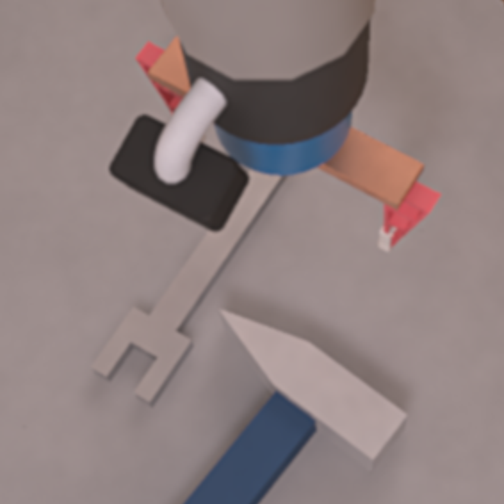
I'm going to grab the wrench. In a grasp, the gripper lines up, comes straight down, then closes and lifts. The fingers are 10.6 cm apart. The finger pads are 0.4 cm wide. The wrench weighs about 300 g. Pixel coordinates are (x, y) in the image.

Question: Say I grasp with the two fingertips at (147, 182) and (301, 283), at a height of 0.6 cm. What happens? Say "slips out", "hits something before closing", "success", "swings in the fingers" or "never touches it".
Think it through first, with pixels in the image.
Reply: Way in: clear.
The fingers overlap it by 0.4 cm from their tips.
Width at the pads: 1.6 cm
Once gripped, the pads press on it about 5° from head-on.
Weight: about 300 g
Center of mass: (218, 247), 0.8 cm horizontally from the middle of where it's gripped
The pads can hold that.
Answer: success
